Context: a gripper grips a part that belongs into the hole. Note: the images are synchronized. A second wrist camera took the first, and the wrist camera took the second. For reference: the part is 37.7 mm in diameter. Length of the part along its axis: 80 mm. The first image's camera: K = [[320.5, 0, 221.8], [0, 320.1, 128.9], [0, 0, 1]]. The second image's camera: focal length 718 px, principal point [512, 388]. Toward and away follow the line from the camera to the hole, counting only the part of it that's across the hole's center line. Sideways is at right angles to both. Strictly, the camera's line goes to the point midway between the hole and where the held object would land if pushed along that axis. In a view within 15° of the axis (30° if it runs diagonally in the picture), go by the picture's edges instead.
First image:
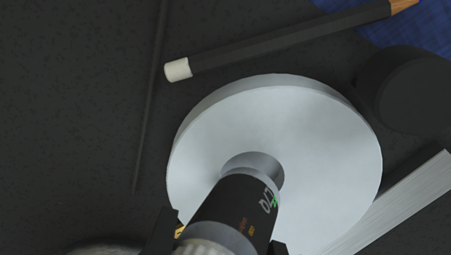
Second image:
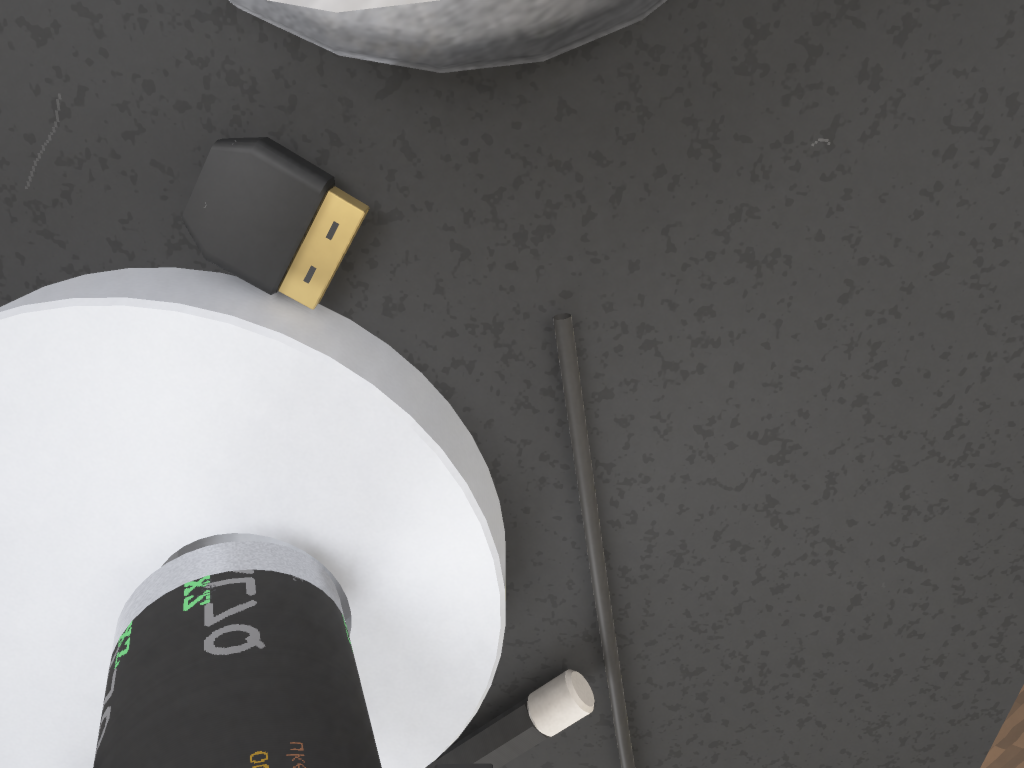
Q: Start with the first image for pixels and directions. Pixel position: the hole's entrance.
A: [251, 179]
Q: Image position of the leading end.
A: [248, 195]
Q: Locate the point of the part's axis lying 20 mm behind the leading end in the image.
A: [238, 214]
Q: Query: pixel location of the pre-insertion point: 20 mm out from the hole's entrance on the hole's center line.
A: [254, 202]
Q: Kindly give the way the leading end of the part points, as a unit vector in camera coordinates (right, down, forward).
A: [0.31, -0.32, 0.90]
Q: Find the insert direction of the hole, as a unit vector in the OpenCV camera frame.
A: [0.00, -0.48, 0.88]
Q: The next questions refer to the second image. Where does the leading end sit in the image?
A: [233, 622]
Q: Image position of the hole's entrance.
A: [252, 615]
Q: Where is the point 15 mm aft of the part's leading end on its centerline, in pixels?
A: [236, 683]
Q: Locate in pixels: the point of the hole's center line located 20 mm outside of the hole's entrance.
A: [214, 697]
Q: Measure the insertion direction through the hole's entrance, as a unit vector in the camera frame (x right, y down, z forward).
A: [-0.01, -0.41, 0.91]
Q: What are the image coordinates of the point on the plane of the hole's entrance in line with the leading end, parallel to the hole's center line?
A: [249, 591]
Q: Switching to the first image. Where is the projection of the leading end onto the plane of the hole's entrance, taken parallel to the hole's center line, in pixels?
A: [246, 186]
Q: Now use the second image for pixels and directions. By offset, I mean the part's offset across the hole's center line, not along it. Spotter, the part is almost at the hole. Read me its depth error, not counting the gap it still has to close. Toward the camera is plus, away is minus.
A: +5.3 mm
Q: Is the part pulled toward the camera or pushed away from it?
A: pulled
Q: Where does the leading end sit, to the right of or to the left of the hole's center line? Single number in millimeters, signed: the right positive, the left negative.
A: -2.5
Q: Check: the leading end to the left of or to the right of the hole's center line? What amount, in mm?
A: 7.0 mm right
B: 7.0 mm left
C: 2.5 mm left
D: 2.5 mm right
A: C
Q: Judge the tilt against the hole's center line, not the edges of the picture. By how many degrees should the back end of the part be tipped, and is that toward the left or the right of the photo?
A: 18°, toward the left.
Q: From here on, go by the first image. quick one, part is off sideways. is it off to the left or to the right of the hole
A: to the left
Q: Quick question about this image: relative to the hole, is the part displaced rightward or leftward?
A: It's displaced leftward.
